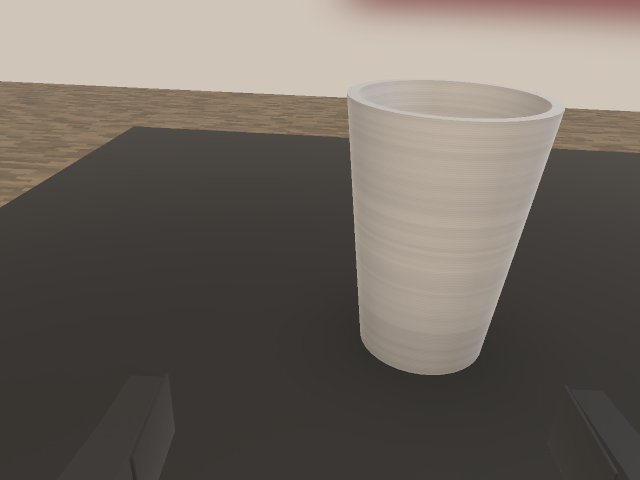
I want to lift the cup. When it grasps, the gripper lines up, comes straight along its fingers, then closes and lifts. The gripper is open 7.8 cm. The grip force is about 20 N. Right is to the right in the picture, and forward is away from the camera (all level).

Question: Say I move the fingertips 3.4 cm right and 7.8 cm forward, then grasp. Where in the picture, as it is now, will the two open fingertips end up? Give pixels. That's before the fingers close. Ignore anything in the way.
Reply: (332, 239) and (563, 246)

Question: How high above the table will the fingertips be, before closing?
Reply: 4.3 cm

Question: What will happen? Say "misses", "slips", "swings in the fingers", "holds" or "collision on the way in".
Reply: holds
